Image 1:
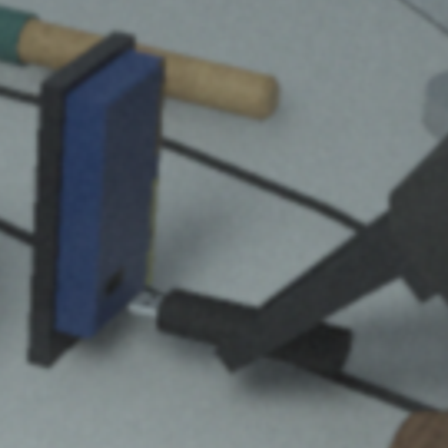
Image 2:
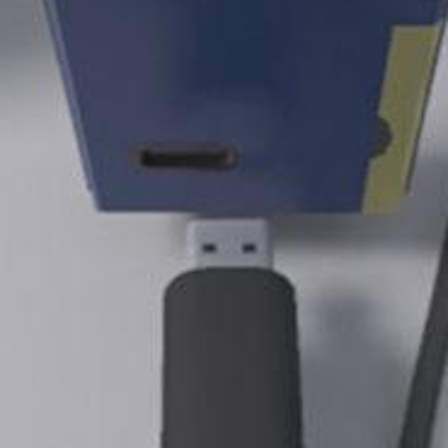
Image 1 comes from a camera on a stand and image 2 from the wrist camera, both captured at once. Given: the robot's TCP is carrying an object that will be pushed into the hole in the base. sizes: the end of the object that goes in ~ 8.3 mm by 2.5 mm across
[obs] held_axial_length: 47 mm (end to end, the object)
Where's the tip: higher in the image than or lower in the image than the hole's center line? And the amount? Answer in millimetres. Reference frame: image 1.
3.0 mm lower
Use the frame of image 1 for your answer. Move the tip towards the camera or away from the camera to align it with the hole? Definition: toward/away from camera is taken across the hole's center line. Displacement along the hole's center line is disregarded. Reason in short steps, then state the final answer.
Image 1: tip at [136, 302], hole at [114, 281]
Image 2: tip at [228, 225], hole at [184, 158]
Let g be the gap along the axis, d the offset away from image 1's camera, and s the offset downward in image 1
s ≈ 3.0 mm
In image 1 it looks 5.6 mm out along the axis: 0.93 g + 0.37 d = 5.6
In image 2 it looks 4.5 mm across the axis (right is positive): 0.9 d - 0.43 s = 4.5
Solving: g = 3.5 mm, d = 6.4 mm
So: towards
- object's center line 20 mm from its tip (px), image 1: [222, 322]
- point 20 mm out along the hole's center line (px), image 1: [199, 305]
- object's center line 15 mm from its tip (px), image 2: [231, 366]
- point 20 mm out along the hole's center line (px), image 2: [176, 355]
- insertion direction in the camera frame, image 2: [0.02, -0.89, 0.45]
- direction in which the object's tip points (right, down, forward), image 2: [-0.01, -0.88, 0.47]
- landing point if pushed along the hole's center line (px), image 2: [229, 194]
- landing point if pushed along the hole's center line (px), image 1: [121, 298]
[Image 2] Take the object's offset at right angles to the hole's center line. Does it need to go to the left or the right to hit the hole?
left
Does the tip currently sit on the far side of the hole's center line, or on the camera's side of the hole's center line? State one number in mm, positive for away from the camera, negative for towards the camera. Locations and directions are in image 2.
+5.6
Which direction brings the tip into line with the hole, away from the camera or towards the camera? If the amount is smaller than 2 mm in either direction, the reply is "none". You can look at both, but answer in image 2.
towards
